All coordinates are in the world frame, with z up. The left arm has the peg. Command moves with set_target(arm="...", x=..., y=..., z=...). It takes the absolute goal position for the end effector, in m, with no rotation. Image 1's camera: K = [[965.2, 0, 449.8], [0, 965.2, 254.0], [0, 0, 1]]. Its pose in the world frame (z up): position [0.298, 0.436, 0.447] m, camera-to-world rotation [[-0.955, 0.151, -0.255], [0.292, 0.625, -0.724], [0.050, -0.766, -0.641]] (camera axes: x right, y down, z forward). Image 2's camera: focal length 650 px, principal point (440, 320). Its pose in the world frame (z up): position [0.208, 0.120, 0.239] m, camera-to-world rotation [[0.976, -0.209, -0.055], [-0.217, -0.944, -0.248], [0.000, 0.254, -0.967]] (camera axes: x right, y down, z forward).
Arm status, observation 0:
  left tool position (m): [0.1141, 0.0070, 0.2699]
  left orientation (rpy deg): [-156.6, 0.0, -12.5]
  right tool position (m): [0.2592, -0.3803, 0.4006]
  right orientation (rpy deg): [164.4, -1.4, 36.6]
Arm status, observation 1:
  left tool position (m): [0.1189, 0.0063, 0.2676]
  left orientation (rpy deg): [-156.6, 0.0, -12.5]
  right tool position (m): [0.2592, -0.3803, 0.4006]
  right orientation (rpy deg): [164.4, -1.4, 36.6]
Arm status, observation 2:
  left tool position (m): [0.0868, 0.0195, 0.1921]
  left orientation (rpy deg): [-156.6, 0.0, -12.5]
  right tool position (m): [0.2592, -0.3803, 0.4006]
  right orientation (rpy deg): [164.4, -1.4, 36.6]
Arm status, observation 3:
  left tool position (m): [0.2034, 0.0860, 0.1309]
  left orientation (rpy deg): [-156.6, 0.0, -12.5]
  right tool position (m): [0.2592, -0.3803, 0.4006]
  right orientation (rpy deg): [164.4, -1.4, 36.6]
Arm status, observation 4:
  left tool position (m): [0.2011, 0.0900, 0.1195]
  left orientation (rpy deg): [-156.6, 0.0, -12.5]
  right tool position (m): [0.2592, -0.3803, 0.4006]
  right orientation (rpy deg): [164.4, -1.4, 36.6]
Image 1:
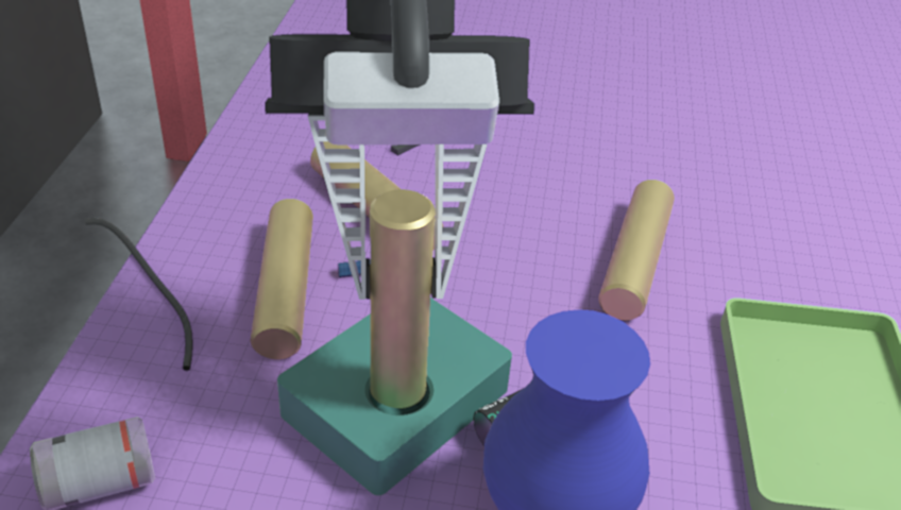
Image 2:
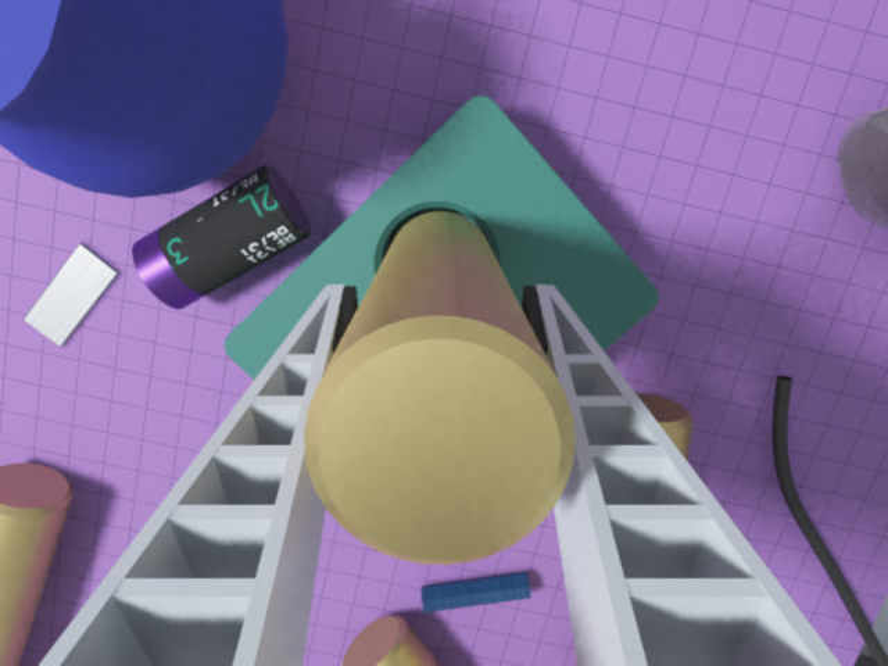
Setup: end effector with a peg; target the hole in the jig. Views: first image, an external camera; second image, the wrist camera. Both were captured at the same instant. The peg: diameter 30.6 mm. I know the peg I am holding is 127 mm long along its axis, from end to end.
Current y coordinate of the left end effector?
0.0900

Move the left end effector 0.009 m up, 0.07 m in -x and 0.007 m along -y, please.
set_target(arm="left", x=0.1311, y=0.0830, z=0.1285)

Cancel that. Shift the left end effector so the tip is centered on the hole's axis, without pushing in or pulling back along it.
set_target(arm="left", x=0.2000, y=0.0891, z=0.1195)

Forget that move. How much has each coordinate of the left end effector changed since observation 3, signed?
[-0.0023, 0.0040, -0.0114]
